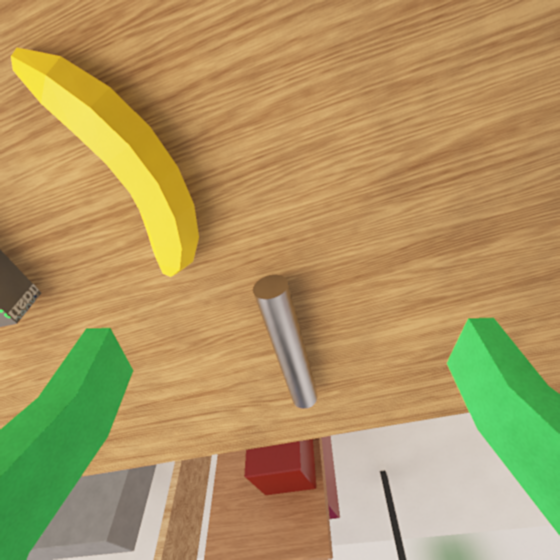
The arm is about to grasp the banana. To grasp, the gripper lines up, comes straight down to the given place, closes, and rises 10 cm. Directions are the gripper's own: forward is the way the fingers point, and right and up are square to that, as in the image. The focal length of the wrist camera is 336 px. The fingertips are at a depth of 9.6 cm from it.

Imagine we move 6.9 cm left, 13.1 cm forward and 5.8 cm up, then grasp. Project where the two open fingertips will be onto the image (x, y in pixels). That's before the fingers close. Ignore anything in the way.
[35, 57] and [233, 48]

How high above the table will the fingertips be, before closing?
1.3 cm

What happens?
A finger hits the banana on the way in.

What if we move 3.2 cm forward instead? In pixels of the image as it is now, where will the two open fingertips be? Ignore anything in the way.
[155, 279] and [421, 271]

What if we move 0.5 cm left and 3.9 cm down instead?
[146, 418] and [409, 413]

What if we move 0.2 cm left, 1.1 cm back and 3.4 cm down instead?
[140, 443] and [433, 438]

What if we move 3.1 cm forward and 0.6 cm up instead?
[150, 268] and [425, 259]

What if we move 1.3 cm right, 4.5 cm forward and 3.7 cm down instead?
[212, 320] and [421, 315]

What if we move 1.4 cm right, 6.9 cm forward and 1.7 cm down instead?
[215, 255] and [416, 249]
